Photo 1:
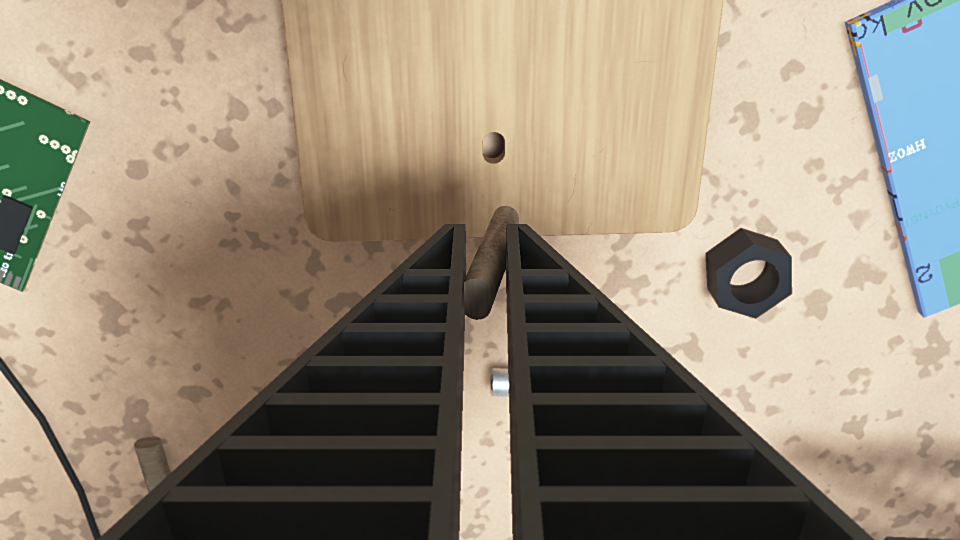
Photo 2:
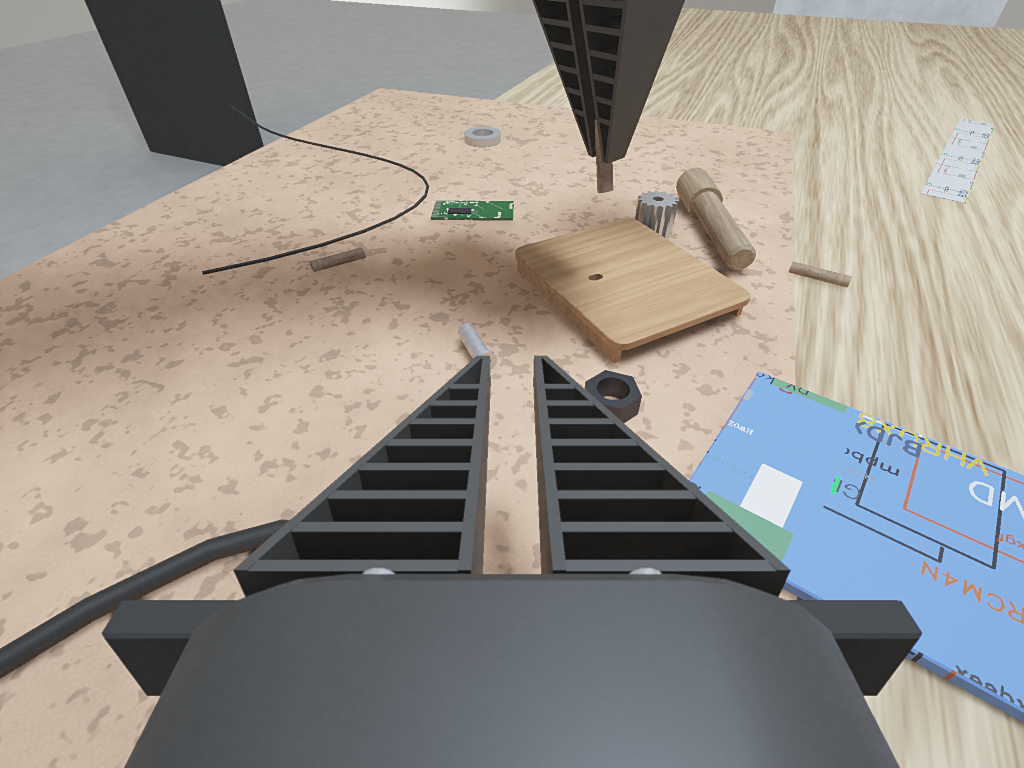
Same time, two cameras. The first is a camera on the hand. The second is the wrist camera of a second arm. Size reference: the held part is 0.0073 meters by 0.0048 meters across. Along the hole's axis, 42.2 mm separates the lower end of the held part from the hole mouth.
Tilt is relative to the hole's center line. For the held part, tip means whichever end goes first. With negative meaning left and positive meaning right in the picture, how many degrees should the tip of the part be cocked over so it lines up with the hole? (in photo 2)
-8.5°
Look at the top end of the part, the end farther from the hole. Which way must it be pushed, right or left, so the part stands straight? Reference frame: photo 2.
Right
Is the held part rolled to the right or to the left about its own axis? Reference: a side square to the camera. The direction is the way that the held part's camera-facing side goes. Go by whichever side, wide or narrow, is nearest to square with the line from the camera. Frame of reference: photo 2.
Right
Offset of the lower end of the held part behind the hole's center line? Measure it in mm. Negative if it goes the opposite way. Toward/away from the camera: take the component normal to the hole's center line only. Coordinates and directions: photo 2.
1.0
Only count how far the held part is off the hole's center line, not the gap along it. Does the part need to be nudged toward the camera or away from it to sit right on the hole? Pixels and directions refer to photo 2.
Toward it
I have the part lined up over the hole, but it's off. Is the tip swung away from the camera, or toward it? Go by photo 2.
Toward the camera.
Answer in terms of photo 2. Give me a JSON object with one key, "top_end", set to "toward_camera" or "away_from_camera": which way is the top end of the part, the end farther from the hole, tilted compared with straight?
{"top_end": "away_from_camera"}
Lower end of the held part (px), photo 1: (506, 224)
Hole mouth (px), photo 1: (493, 148)
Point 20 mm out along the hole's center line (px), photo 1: (500, 181)
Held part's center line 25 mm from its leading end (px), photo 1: (480, 288)
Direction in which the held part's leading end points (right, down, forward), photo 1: [0.18, -0.45, 0.87]
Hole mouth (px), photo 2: (595, 277)
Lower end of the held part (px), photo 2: (605, 191)
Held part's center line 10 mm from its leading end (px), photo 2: (604, 166)
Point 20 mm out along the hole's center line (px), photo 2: (600, 239)
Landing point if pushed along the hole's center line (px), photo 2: (595, 276)
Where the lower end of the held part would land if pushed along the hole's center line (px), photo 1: (490, 146)
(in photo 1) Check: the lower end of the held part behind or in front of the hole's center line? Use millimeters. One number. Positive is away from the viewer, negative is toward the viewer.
-0.7
